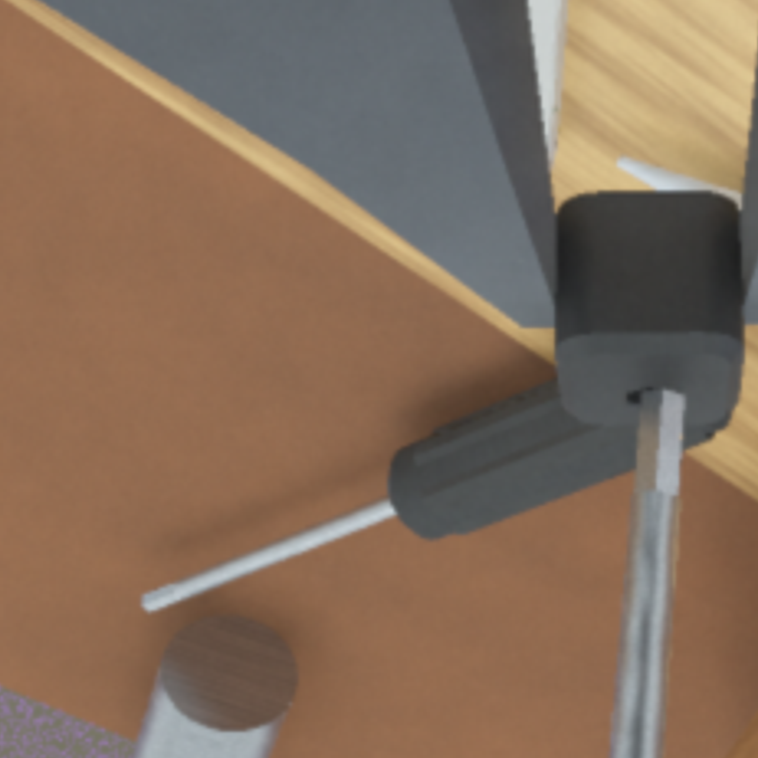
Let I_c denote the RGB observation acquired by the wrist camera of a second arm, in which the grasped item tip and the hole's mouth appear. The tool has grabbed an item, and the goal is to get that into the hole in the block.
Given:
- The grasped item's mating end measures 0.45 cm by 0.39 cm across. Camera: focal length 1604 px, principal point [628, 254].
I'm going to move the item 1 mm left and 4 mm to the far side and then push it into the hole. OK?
Not yet. Tilt the item's tail end 5 degrees right, pivoting on its tip. Then make that move, and guide it straight in.
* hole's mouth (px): [650, 399]
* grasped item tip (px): [663, 396]
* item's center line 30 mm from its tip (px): [638, 727]
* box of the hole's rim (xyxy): [627, 389, 673, 408]
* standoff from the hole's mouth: 1 mm
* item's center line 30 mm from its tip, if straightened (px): [668, 728]
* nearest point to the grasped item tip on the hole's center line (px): [650, 411]
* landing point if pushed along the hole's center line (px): [663, 384]
